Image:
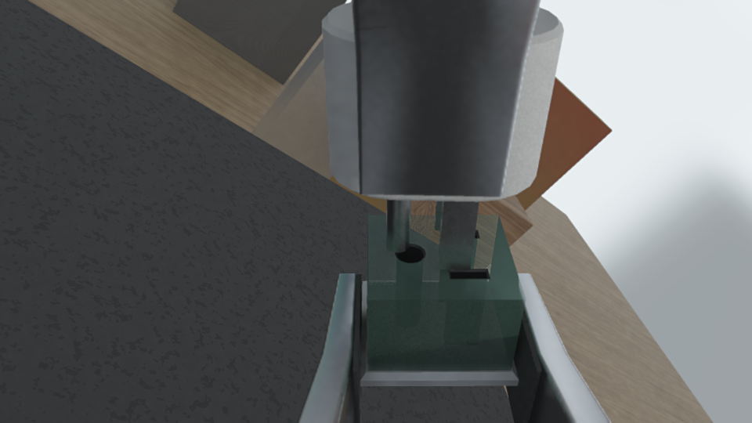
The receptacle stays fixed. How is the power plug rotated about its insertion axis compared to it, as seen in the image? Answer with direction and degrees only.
clockwise 2 degrees

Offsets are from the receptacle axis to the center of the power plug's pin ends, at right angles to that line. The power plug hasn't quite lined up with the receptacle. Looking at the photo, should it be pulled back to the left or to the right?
It should be pulled back to the right.

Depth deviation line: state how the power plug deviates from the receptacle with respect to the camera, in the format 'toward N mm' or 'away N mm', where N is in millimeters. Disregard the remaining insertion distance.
away 1 mm

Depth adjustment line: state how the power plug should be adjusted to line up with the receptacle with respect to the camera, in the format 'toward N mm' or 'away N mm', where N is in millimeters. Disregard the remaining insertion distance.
toward 1 mm
